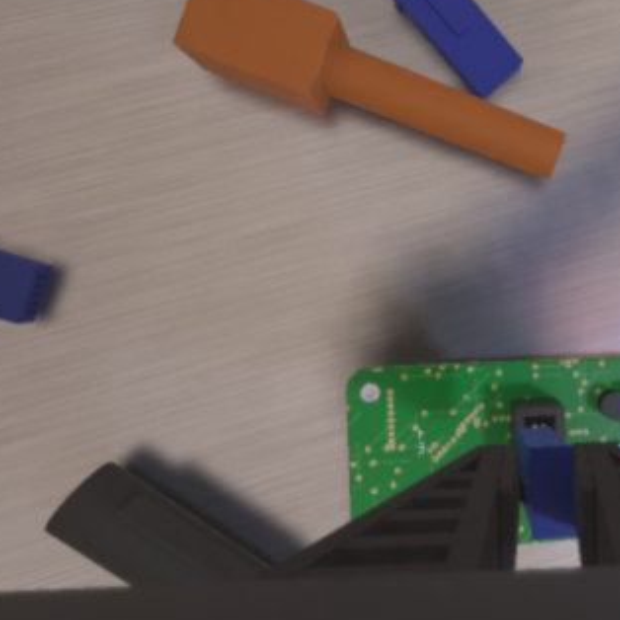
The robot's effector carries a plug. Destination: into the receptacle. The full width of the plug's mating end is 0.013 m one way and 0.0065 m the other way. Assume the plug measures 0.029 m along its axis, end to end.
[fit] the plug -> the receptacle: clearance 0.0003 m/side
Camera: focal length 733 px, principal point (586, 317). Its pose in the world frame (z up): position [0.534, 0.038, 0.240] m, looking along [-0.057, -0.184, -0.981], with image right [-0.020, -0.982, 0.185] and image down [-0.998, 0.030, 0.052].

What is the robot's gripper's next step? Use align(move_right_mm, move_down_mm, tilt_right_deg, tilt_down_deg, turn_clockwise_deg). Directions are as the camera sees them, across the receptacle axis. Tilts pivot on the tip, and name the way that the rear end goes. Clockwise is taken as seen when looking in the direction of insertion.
align(3.9, 2.0, 1, 4, 0)
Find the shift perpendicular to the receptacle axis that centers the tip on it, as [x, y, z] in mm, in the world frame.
[-2.1, -3.9, 0.0]
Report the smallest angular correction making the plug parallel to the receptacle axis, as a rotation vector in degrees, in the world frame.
[0, -4, 0]
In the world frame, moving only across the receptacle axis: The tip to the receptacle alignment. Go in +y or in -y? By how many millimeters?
-y, 4 mm
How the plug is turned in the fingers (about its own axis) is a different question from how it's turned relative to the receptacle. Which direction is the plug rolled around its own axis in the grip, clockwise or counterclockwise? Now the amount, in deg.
Counterclockwise, 1 degree
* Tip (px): (533, 460)
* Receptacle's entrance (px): (540, 445)
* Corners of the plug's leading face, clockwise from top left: (516, 427), (549, 426), (551, 492), (518, 494)
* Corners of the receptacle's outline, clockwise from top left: (524, 416), (555, 415), (557, 474), (525, 476)
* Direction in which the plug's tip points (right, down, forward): [-0.18, 0.02, 0.98]
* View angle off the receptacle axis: 15 degrees
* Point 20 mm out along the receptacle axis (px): (553, 468)
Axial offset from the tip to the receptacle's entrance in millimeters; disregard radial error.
Unclear from nearly end-on: probably 12 to 30 mm. A side view would help.
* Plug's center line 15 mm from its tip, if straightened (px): (543, 480)
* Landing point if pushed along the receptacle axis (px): (523, 437)
